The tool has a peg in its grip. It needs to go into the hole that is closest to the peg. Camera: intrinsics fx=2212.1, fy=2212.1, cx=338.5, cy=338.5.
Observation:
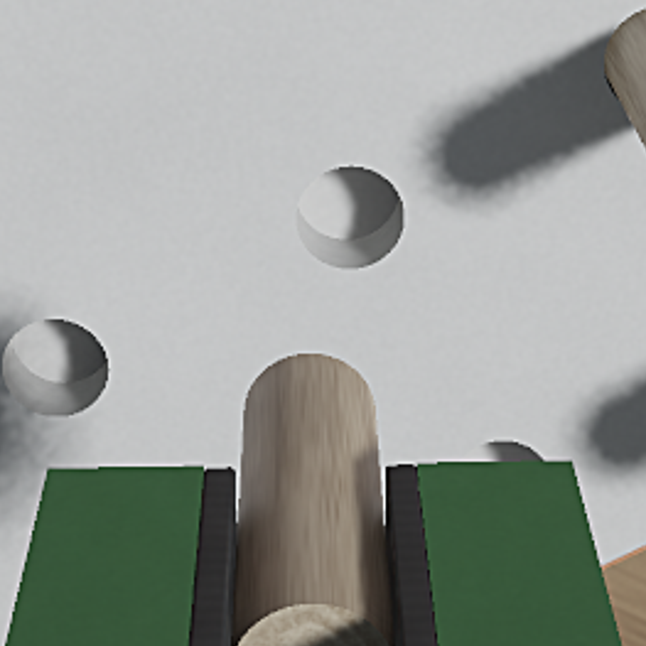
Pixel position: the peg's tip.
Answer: (309, 414)

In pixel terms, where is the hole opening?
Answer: (350, 218)

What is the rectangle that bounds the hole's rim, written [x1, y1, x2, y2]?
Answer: [296, 166, 404, 268]

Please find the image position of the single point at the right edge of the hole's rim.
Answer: (404, 214)

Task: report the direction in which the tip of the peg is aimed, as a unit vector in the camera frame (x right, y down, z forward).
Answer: [-0.02, -0.38, 0.93]

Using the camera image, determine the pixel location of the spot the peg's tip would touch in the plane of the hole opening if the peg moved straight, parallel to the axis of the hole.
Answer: (300, 201)

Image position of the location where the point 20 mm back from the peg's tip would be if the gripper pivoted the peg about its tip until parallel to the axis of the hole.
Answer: (315, 552)

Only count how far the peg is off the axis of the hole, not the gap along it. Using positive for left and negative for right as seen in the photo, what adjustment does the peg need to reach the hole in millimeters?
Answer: -4.2 mm

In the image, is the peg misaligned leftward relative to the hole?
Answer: Yes

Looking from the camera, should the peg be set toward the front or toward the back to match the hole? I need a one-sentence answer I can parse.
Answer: It should be set toward the back.

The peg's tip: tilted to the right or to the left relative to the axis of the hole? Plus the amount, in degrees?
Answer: 0.7 deg right

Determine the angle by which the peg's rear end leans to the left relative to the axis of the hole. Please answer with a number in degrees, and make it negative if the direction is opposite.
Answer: 0.7
